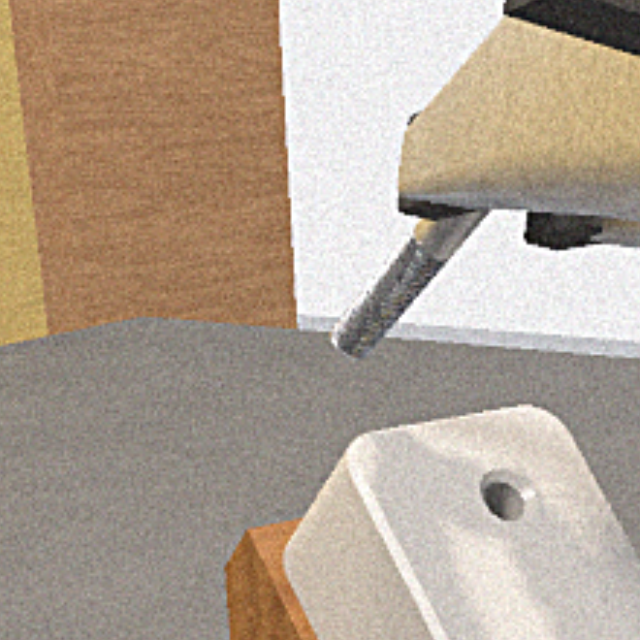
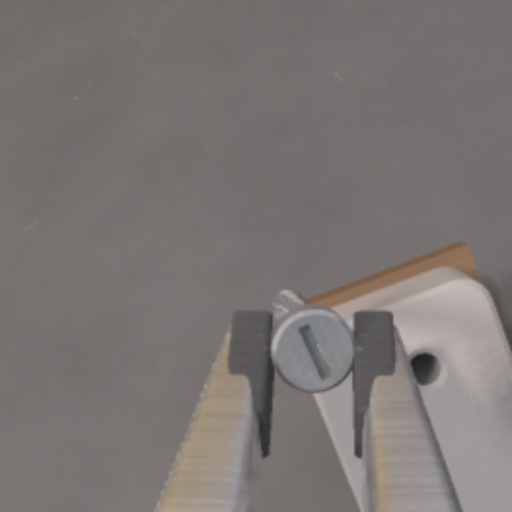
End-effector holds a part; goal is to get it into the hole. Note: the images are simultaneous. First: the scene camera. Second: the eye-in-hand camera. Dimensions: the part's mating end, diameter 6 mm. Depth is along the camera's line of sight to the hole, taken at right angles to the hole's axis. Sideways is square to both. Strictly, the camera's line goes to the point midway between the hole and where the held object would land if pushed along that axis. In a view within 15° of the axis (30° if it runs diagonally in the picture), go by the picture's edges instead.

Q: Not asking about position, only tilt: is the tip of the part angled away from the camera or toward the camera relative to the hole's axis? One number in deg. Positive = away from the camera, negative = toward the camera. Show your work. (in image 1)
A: If it were straight, the part would be seen about 46° from end-on
It's seen about 49° from end-on
Its tail end leans 49 - 46 = 3° away from the camera, so its tip points toward the camera
Final answer: -3

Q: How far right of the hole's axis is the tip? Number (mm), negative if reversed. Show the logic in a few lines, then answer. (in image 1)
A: Tip at (349, 342), hole at (508, 496)
Gap along the axis ≈ 8.6 mm
Pushed straight in, it lands at (325, 382)
Its miss has a component of 215.4 px left
Scale that way ≈ 7.32 px/mm
Offset = 215.4 / 7.32 = 29.4 mm
Final answer: -29.4

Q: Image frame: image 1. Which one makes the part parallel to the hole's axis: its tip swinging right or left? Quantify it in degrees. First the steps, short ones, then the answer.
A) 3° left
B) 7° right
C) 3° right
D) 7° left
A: Tip at (349, 342)
20 mm back along its center line: (428, 247)
If it were straight, that would be at (409, 239)
The difference has a component of 19.6 px right
At about 8.31 px/mm, that's 19.6 / 8.31 = 2.4 mm
Its tail end leans asin(2.4 / 20) = 7° that way, so its tip points left
Final answer: B
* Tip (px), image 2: (288, 305)
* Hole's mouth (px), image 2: (425, 370)
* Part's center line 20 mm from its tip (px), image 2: (299, 324)
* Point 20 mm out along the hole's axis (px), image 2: (438, 395)
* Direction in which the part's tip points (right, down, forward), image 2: [-0.13, -0.03, 0.99]
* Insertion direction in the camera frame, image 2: [0.00, -0.02, 1.00]
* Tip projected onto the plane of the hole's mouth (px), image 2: (290, 298)

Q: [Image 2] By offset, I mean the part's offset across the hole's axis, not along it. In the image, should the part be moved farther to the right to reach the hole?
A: Yes

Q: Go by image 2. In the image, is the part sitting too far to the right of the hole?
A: No
